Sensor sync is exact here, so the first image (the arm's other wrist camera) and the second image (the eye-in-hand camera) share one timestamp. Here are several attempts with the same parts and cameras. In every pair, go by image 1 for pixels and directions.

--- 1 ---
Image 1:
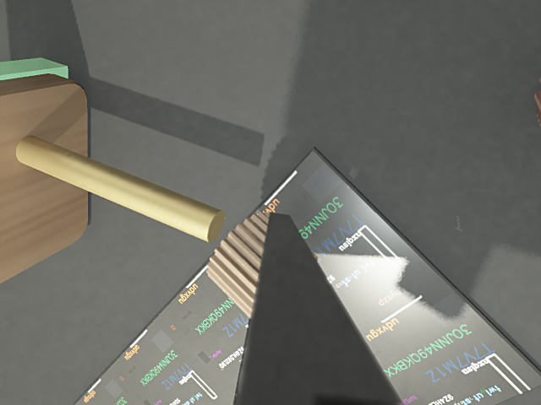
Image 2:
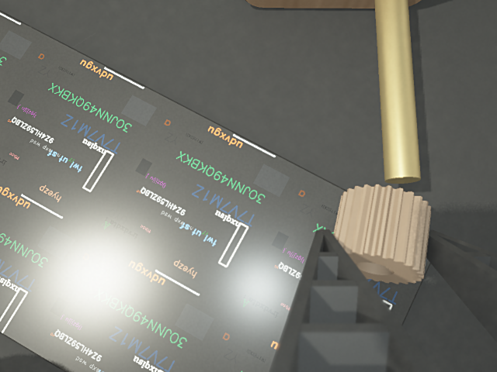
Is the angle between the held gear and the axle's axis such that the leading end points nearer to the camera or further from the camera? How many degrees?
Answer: 2 degrees further
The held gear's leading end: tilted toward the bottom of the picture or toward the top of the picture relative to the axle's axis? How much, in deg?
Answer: 20 degrees up

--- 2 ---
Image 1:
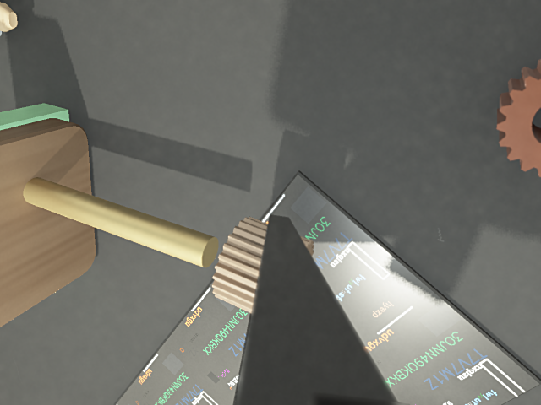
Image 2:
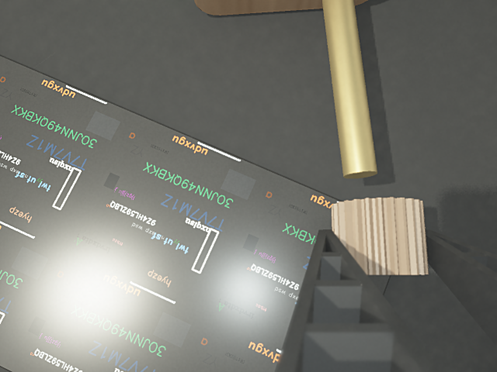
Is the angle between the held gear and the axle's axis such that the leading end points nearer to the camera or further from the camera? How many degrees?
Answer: 3 degrees nearer
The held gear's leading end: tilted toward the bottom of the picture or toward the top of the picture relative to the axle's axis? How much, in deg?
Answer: 3 degrees up

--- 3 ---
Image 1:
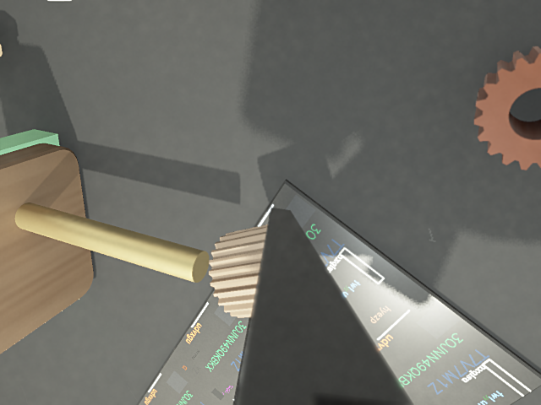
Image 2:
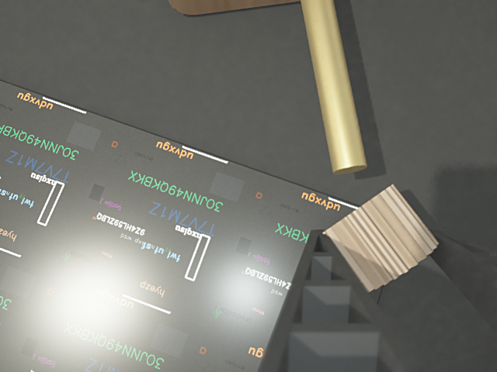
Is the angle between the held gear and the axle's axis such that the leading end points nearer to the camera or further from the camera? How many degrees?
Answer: 18 degrees further
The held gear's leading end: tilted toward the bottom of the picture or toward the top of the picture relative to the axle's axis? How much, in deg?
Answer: 19 degrees down

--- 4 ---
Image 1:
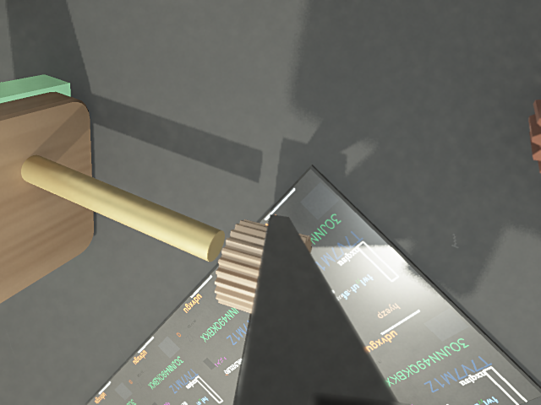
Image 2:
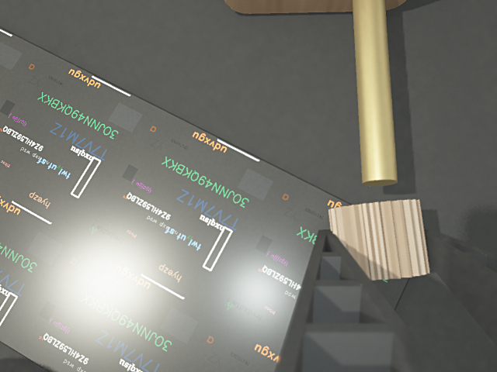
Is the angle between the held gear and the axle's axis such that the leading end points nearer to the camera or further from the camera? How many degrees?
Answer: 0 degrees
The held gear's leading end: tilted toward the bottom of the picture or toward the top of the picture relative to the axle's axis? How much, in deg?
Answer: 7 degrees down
